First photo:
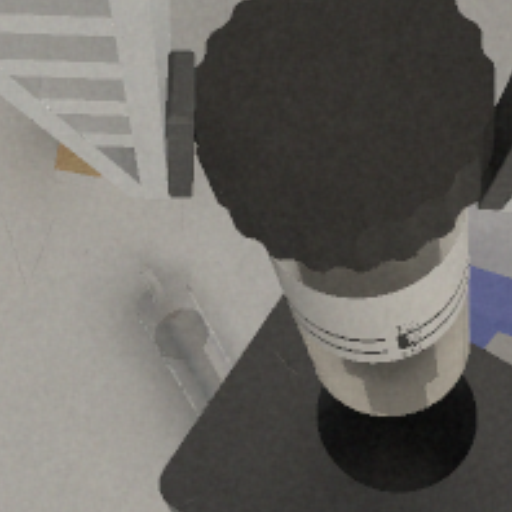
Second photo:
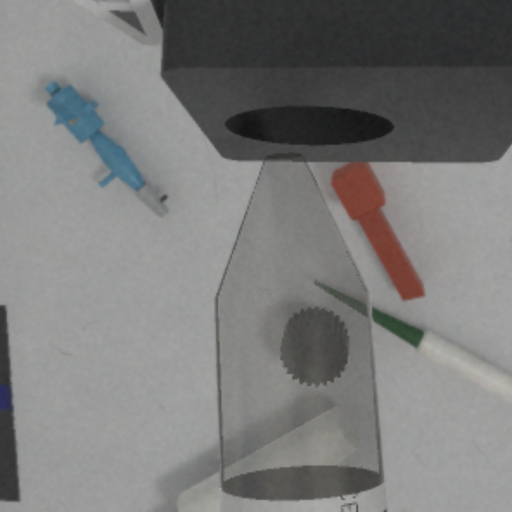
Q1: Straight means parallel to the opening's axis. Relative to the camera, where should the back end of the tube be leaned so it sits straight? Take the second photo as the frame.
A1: Toward the camera
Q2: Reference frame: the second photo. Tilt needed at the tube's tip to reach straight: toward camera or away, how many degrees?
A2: Away, 3°
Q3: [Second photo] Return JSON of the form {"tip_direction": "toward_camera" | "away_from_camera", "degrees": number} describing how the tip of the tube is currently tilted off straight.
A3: {"tip_direction": "toward_camera", "degrees": 3}
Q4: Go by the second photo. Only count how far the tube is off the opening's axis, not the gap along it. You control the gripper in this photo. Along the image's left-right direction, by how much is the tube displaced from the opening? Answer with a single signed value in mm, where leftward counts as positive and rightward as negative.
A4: +3.3 mm
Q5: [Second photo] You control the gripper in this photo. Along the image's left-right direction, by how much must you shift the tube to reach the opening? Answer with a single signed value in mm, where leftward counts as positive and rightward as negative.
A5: -3.3 mm
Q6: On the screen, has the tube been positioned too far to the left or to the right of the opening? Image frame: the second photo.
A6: It has been positioned too far to the left.
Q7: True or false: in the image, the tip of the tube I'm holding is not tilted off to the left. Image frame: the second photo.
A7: False
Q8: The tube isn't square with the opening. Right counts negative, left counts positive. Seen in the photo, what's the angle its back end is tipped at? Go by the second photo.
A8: -4°
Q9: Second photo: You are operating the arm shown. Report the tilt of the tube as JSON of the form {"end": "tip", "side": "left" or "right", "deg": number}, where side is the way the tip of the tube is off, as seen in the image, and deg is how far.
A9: {"end": "tip", "side": "left", "deg": 4}
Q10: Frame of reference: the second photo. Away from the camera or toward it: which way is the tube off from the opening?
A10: away
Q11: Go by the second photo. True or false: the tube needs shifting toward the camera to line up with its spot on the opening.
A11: True
